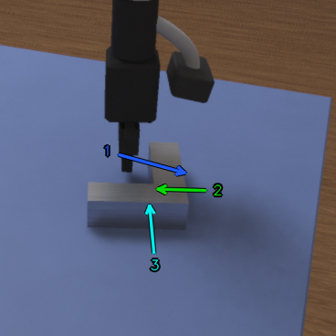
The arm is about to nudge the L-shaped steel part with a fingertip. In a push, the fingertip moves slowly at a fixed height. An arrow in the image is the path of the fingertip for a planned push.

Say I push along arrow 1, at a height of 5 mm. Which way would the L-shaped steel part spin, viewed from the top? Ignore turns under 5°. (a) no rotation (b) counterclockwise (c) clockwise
c
